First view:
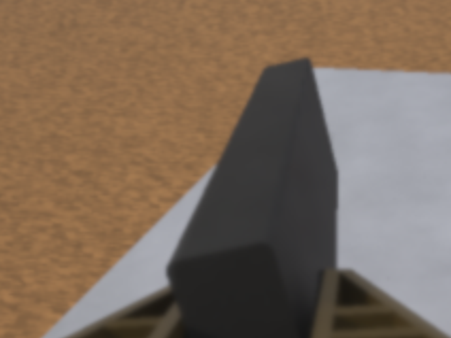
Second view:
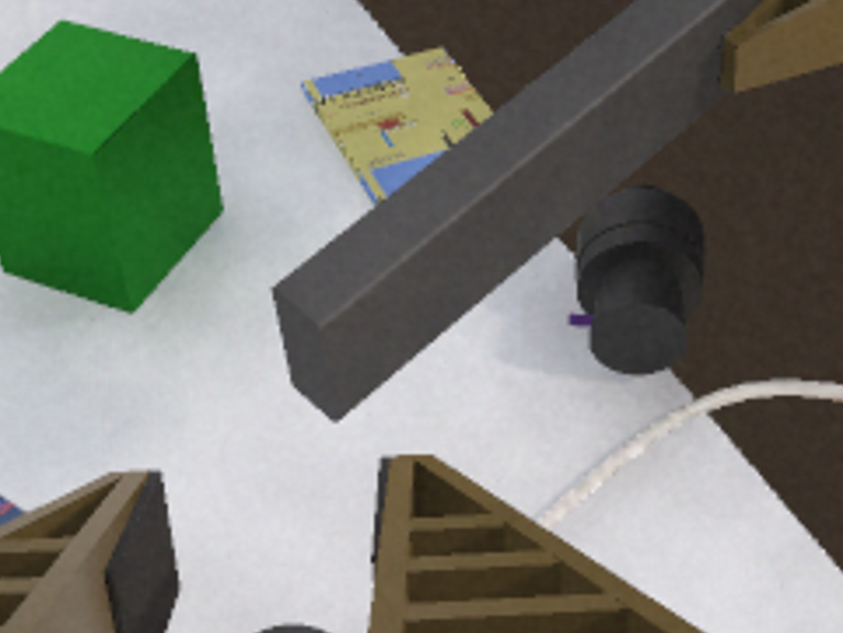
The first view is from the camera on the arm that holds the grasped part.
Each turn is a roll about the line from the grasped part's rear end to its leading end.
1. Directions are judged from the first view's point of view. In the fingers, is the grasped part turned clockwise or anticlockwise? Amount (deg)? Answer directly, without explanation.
anticlockwise, 9°
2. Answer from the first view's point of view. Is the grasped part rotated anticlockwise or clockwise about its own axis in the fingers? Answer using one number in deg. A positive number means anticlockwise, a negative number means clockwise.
9
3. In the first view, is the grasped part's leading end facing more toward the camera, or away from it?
away
